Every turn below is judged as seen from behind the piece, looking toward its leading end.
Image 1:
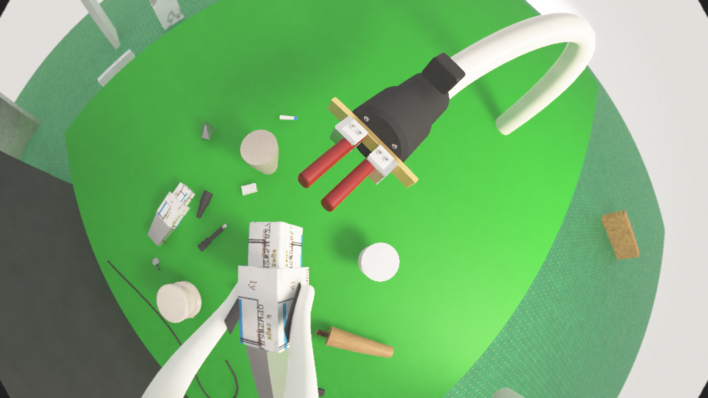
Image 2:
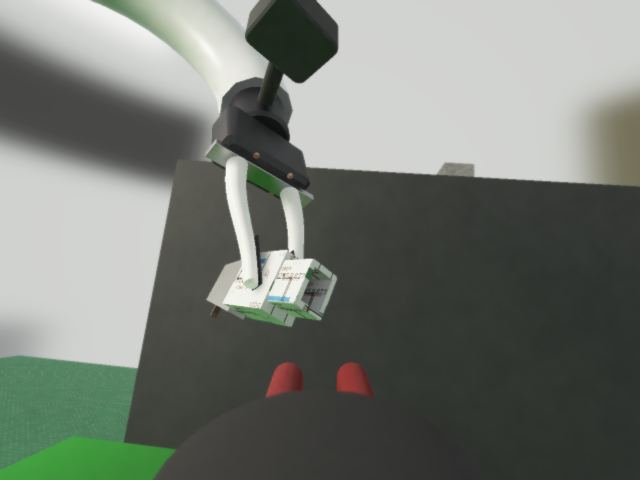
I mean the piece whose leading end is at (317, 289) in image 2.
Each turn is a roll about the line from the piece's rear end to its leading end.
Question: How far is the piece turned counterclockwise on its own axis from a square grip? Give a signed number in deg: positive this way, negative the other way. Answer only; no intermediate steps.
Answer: 13
